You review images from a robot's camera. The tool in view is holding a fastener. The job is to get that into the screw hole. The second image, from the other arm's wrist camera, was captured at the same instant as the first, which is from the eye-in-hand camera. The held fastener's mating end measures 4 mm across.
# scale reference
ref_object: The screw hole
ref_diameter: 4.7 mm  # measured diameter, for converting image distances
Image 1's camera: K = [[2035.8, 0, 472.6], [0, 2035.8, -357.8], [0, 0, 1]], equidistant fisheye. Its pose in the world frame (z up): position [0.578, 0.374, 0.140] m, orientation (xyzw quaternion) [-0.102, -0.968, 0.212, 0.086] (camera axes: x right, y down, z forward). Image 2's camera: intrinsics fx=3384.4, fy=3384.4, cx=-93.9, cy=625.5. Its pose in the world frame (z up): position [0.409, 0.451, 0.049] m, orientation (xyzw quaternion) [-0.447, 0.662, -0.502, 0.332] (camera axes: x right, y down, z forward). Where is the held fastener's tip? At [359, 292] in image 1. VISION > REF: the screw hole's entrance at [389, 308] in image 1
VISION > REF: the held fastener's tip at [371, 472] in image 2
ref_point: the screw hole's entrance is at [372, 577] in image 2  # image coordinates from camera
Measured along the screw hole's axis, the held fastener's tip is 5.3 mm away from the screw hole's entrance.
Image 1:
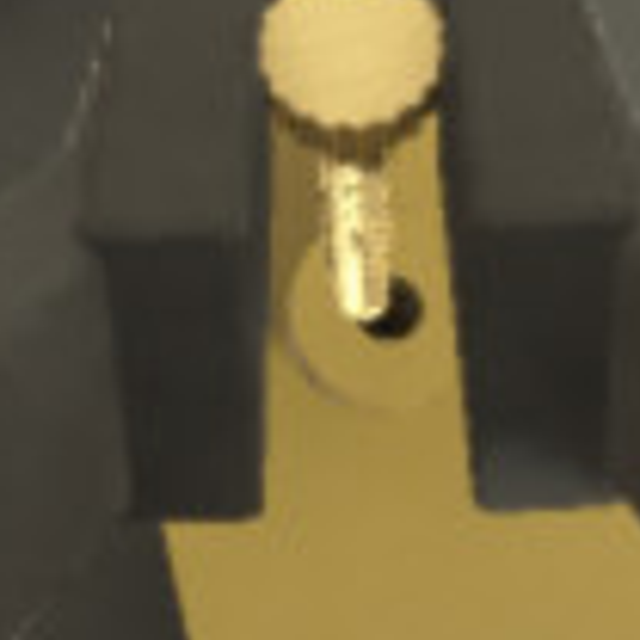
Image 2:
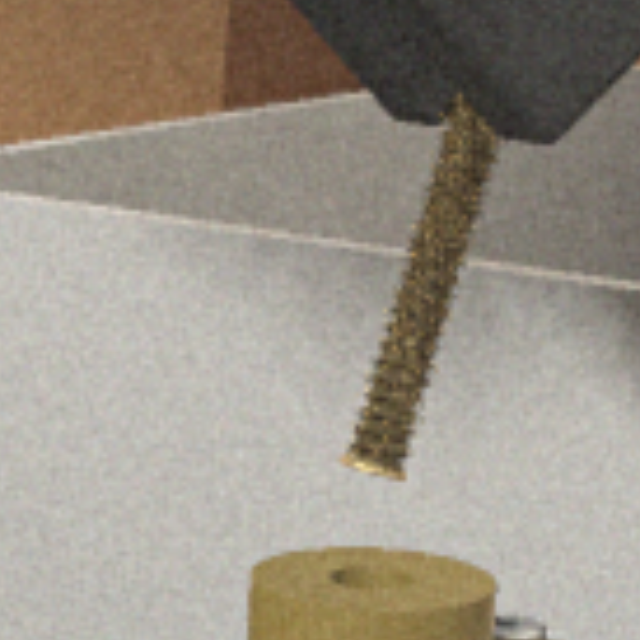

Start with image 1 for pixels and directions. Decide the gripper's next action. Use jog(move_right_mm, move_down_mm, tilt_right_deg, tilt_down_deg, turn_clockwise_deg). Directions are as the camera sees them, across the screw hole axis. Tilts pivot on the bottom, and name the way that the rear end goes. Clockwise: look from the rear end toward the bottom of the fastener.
jog(2.4, 0.4, 5, 16, 0)
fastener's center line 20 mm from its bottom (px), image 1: [354, 153]
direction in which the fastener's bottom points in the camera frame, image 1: [-0.03, 0.66, 0.75]
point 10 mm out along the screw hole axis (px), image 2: [381, 396]
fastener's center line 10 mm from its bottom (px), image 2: [425, 294]
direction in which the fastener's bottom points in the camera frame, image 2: [-0.27, 0.95, 0.14]
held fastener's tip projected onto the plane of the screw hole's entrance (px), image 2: [367, 566]
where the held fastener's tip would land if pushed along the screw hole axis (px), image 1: [353, 301]
